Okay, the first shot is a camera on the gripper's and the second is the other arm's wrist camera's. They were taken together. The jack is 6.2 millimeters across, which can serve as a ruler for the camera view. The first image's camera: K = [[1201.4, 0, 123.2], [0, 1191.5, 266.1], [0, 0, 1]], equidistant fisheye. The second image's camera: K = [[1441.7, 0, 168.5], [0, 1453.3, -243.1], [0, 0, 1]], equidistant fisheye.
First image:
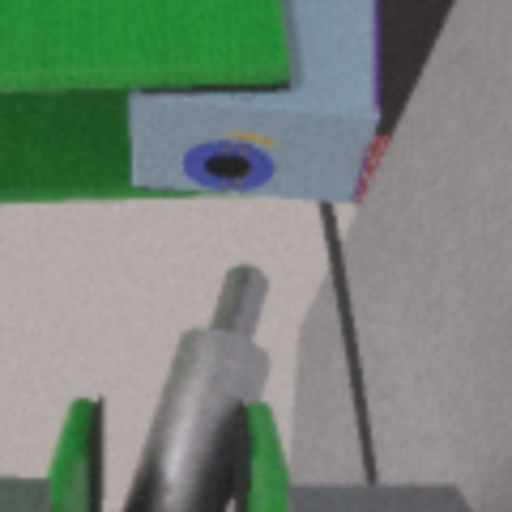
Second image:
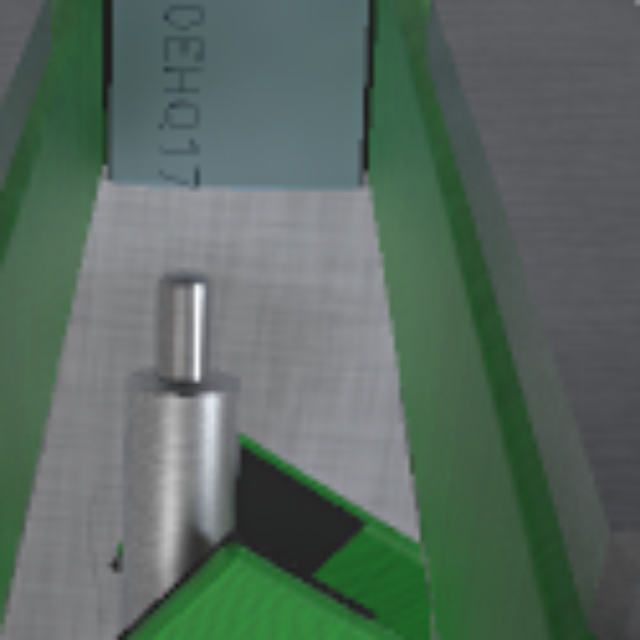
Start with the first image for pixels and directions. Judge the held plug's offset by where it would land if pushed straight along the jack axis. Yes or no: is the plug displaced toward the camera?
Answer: No
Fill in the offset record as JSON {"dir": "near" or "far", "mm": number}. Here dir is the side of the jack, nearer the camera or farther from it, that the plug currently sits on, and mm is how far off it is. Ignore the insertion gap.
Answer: {"dir": "far", "mm": 1}
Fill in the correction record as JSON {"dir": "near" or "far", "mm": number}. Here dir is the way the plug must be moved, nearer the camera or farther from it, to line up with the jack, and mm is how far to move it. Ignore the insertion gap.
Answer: {"dir": "near", "mm": 1}
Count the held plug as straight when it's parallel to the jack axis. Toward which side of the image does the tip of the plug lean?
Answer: Right
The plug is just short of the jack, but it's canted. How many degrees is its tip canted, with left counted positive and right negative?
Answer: -12°
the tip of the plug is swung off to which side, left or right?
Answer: right
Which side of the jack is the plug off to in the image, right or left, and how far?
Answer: Right, 4 mm
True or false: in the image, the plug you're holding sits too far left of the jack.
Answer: False
